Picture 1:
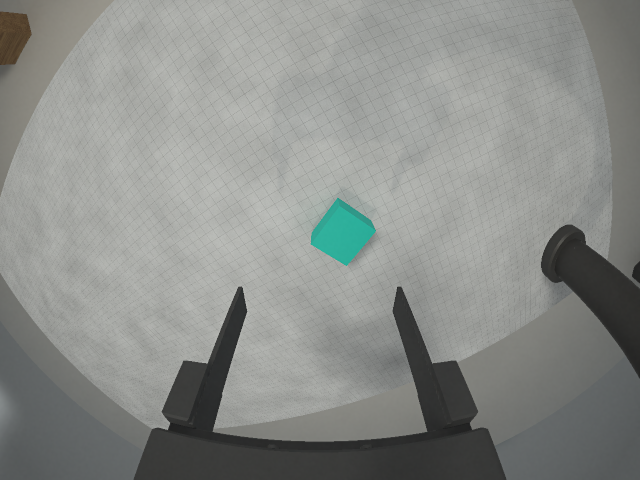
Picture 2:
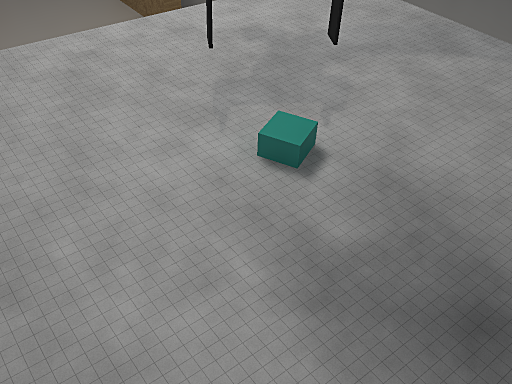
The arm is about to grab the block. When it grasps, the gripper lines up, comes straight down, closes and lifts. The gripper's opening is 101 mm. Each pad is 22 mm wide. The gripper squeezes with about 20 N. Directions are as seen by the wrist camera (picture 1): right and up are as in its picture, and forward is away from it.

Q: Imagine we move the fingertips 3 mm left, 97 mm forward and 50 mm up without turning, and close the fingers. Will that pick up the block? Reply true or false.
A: false

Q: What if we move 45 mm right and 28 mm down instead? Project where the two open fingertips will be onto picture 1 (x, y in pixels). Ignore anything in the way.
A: [312, 340] and [450, 332]

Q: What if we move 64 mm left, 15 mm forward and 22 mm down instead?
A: [176, 317] and [300, 325]

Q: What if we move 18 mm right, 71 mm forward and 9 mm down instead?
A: [284, 293] and [392, 292]

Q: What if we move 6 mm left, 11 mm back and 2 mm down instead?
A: [231, 306] and [390, 306]
